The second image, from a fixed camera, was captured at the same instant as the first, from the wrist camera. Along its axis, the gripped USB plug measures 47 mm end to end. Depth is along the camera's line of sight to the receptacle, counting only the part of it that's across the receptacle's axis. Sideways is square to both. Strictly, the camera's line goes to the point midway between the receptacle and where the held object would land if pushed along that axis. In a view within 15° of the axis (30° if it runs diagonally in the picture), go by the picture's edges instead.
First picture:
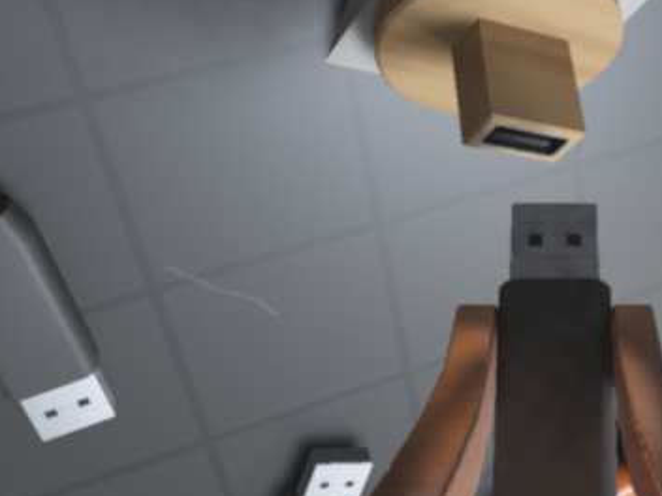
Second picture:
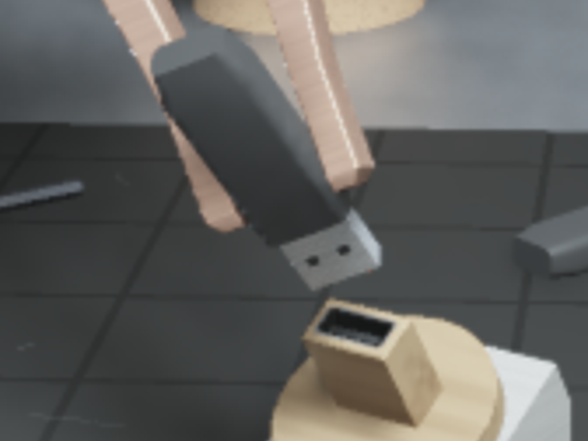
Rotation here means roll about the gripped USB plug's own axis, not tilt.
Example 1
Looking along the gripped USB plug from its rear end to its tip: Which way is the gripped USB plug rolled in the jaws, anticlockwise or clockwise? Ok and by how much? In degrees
0°
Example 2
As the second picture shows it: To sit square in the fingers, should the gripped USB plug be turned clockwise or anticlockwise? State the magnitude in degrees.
0°
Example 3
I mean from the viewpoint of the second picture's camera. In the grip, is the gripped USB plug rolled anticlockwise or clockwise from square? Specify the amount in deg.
0°
